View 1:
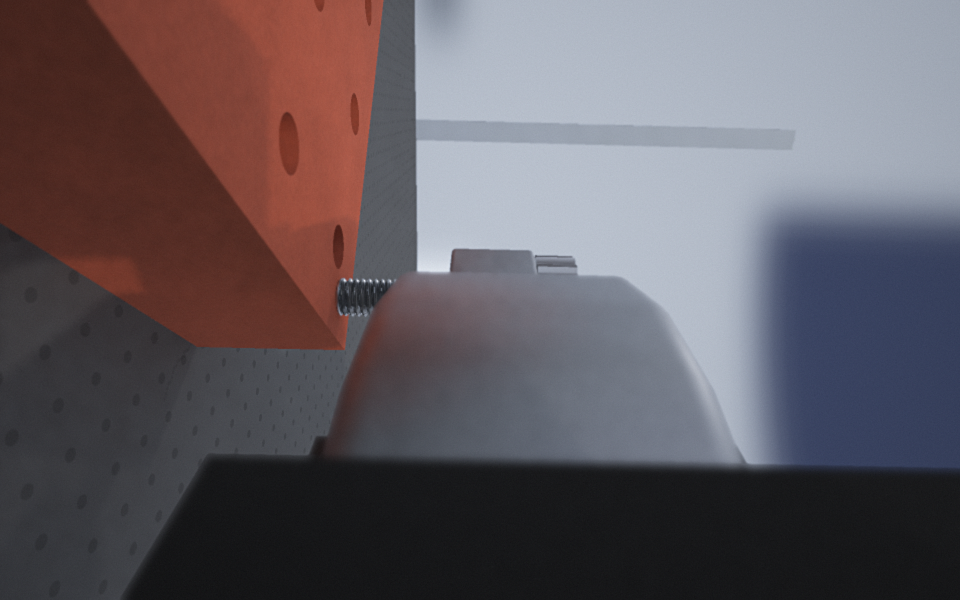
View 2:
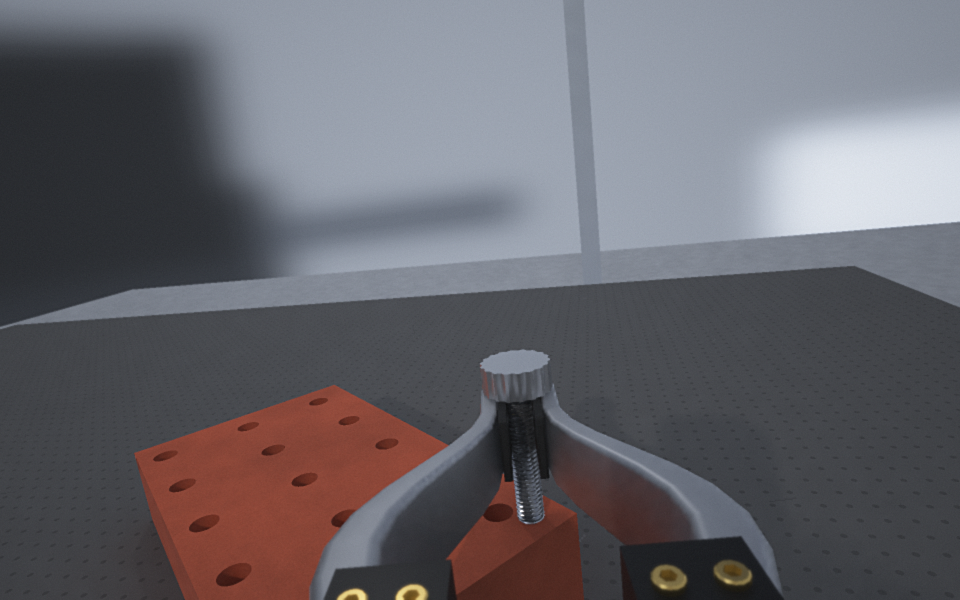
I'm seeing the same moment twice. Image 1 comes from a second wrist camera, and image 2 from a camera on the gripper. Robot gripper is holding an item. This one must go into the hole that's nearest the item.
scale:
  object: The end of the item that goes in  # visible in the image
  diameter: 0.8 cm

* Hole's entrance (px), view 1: (338, 246)

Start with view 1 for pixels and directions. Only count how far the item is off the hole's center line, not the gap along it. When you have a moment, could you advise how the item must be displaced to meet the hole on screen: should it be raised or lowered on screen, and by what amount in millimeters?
Raised, 10.3 mm
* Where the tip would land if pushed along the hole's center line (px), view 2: (531, 517)
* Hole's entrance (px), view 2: (498, 512)
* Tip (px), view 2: (531, 516)
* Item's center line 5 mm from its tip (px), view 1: (363, 297)
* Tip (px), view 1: (339, 296)
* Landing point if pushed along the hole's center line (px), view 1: (339, 296)

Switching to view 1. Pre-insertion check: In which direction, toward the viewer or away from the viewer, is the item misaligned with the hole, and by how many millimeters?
Away from the viewer, 0.8 mm

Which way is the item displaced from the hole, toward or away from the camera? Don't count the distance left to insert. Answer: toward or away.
away
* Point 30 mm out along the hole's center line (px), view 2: (487, 420)
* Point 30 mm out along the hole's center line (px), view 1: (484, 250)

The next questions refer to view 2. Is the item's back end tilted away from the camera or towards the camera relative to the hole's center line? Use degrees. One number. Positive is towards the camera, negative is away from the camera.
0.2

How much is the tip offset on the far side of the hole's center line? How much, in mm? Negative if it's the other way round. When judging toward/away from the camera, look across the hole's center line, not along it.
-4.0

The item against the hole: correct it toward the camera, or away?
away
